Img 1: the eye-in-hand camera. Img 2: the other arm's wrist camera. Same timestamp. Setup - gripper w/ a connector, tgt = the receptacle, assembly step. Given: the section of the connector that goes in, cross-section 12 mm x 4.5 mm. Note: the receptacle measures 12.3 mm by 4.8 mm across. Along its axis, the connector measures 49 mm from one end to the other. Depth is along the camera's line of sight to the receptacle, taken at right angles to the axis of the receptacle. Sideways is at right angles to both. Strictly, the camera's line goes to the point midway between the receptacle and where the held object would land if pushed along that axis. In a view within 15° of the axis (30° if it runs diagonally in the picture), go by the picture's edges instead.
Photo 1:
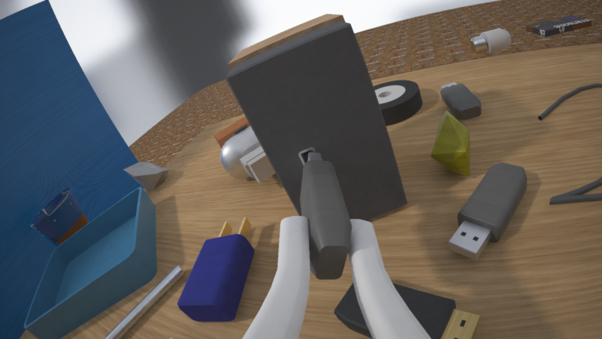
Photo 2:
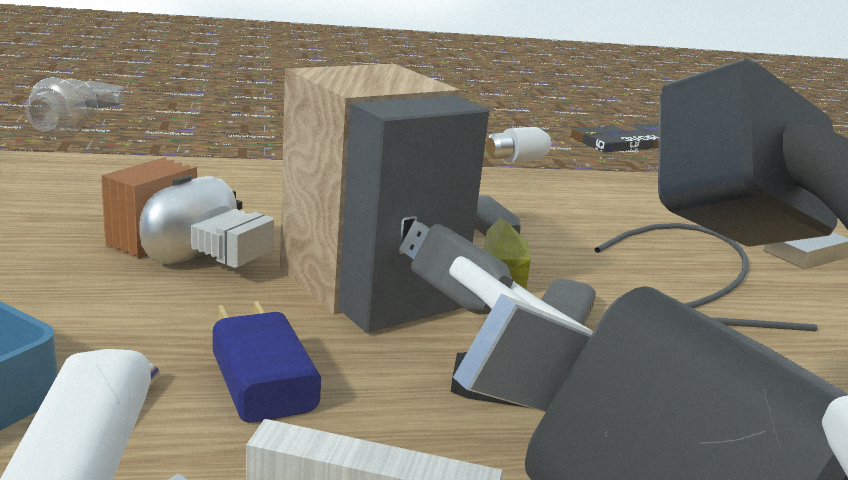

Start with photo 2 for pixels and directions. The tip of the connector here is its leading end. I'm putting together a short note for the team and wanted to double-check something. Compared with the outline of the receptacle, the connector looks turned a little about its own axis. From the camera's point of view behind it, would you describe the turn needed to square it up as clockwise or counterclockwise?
Counterclockwise
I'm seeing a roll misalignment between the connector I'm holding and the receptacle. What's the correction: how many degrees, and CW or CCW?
28° CCW
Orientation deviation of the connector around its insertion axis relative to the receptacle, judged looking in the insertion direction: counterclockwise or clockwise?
clockwise
